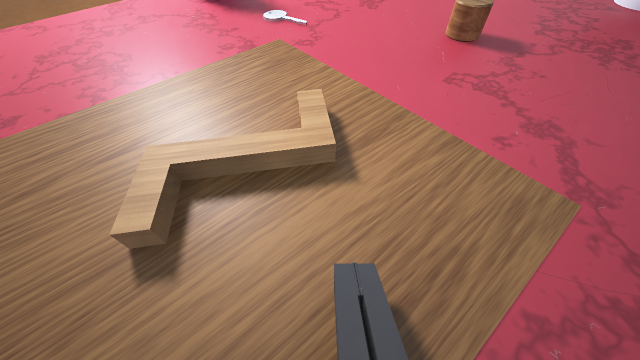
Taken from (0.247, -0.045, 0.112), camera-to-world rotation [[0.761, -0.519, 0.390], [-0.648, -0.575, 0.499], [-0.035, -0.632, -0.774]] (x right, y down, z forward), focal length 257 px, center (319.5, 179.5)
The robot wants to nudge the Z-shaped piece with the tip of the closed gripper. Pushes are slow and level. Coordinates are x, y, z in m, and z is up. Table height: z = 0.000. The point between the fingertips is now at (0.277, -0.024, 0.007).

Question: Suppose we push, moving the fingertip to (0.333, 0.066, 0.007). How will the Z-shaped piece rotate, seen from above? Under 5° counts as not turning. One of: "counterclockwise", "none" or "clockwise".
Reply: counterclockwise
